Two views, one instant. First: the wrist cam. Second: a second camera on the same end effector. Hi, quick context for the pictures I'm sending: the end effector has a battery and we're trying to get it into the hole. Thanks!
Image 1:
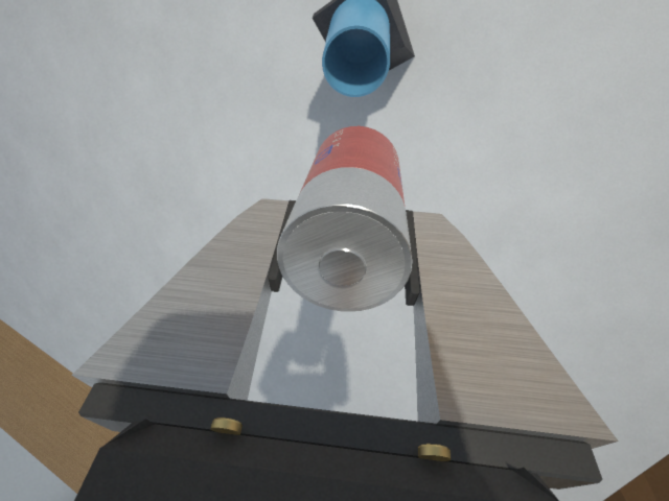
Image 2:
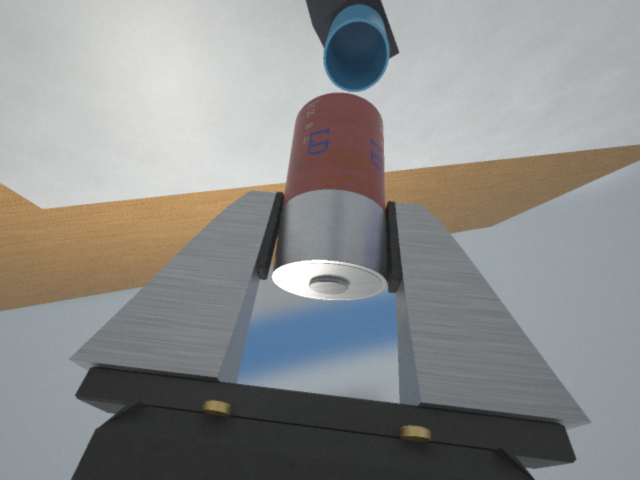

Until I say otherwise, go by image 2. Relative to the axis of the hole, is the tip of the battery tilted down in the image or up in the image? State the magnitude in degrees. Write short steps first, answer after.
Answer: Tip at (338, 130)
50 mm back along its center line: (330, 249)
If it were straight, that would be at (328, 216)
The difference has a component of 39.0 px down in the image
At about 2.54 px/mm, that's 39.0 / 2.54 = 15.4 mm
Its back end leans asin(15.4 / 50) = 18° that way, so its tip points up in the image
Final answer: Up, 18°
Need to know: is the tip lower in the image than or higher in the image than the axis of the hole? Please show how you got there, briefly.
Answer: Tip at (338, 130), hole at (355, 57)
Gap along the axis ≈ 89.1 mm
Pushed straight in, it lands at (346, 60)
Its miss has a component of 2.4 px down in the image
Scale that way ≈ 1.95 px/mm
Offset = 2.4 / 1.95 = 1.2 mm
Final answer: Lower
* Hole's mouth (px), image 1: (355, 64)
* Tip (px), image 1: (356, 169)
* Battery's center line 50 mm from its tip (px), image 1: (346, 240)
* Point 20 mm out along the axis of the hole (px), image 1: (353, 82)
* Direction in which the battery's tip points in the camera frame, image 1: [0.13, -0.59, 0.80]
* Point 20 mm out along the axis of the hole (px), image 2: (355, 69)
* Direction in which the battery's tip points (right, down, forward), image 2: [0.08, -0.89, 0.45]
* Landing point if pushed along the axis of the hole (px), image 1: (365, 62)
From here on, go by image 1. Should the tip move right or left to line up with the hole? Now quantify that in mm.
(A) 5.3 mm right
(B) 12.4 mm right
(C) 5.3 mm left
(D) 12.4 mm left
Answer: C
